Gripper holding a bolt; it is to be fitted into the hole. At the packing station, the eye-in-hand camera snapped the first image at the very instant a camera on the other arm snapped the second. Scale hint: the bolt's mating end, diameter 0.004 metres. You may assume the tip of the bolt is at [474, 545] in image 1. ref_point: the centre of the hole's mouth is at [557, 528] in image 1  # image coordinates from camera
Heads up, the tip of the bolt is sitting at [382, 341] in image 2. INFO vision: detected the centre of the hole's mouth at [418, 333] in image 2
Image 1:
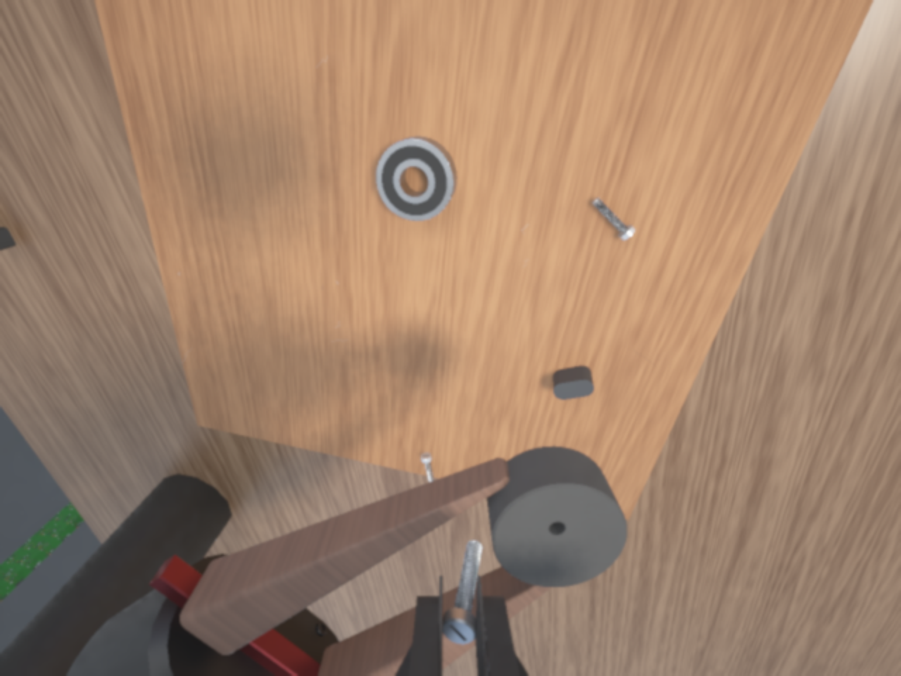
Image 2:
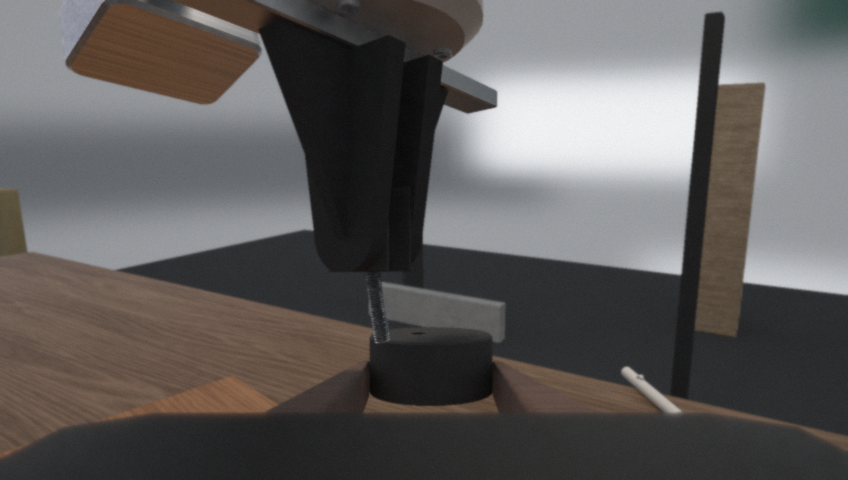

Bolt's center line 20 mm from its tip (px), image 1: [460, 618]
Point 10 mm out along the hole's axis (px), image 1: [567, 561]
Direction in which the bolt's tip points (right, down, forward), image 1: [0.21, -0.37, 0.90]
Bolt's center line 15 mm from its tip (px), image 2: [374, 283]
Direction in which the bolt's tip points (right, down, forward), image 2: [0.12, 0.98, 0.15]
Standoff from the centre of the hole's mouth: 0.5 mm
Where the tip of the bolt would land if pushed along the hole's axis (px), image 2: [382, 343]
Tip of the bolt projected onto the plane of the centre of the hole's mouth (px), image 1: [474, 543]

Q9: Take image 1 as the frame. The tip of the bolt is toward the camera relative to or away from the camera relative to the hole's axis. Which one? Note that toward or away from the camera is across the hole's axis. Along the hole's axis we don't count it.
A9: Away

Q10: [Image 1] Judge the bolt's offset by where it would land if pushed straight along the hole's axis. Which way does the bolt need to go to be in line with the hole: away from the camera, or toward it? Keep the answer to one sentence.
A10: It needs to go toward the camera.

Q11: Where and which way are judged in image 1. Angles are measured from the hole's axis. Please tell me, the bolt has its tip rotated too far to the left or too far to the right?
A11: Too far to the right.

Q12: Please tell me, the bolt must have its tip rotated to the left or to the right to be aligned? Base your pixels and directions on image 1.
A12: To the left.
